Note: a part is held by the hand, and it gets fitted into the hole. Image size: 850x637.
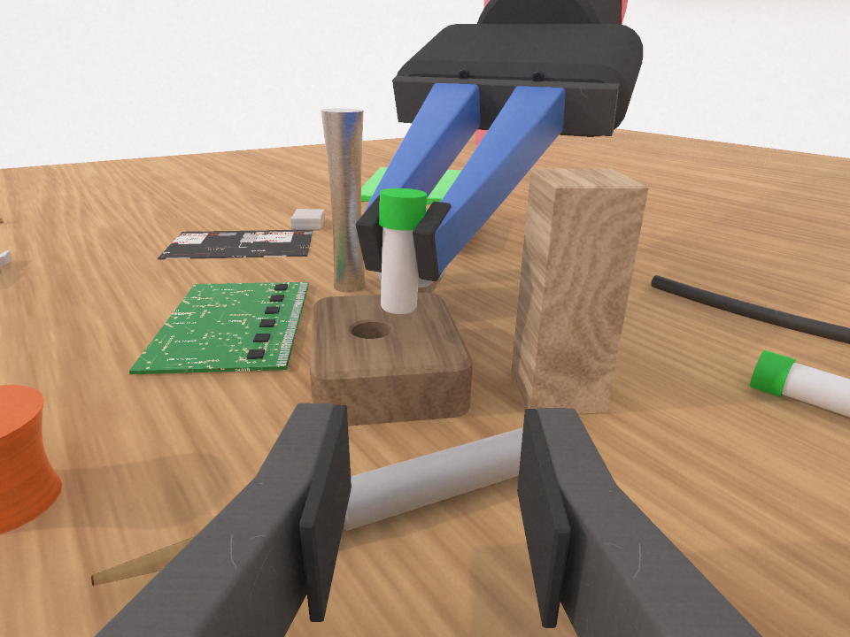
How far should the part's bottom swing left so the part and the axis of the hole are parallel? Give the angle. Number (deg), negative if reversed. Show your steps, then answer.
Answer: Bottom at x=398, y=307
30 mm back along its center line: x=402, y=221
If it were straight, that would be at x=398, y=221
The difference has a component of 3.8 px right
At about 3.13 px/mm, that's 3.8 / 3.13 = 1.2 mm
Its back end leans asin(1.2 / 30) = 2° that way, so its bottom points left
Final answer: -2
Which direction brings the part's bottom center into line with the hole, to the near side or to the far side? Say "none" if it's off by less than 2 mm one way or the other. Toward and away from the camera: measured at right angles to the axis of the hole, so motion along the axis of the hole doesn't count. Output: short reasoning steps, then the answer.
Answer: Bottom at x=398, y=307, hole at x=371, y=328
Gap along the axis ≈ 12.6 mm
Pushed straight in, it lands at x=398, y=340
Its miss has a component of 12.3 px to the near side
Scale that way ≈ 1.26 px/mm
Offset = 12.3 / 1.26 = 9.8 mm
Final answer: far side
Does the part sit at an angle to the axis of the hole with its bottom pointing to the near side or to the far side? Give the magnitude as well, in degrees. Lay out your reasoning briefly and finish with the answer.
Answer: Bottom at x=398, y=307
30 mm back along its center line: x=402, y=221
If it were straight, that would be at x=398, y=221
The difference has a component of 0.6 px to the far side
At about 0.85 px/mm, that's 0.6 / 0.85 = 0.7 mm
Its back end leans asin(0.7 / 30) = 1° that way, so its bottom points to the near side
Final answer: 1° to the near side
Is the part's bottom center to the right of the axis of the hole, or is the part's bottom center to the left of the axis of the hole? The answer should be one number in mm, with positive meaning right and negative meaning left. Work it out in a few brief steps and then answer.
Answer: Bottom at x=398, y=307, hole at x=371, y=328
Gap along the axis ≈ 12.6 mm
Pushed straight in, it lands at x=398, y=340
Its miss has a component of 27.2 px right
Scale that way ≈ 2.8 px/mm
Offset = 27.2 / 2.8 = 9.7 mm
Final answer: 9.7
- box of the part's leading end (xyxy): [382, 301, 414, 314]
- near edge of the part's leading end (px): x=399, y=314
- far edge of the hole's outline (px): x=371, y=320
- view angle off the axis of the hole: 64°
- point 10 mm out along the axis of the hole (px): x=370, y=303
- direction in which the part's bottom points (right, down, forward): [-0.06, 0.91, 0.40]
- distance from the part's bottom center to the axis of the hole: 13.8 mm
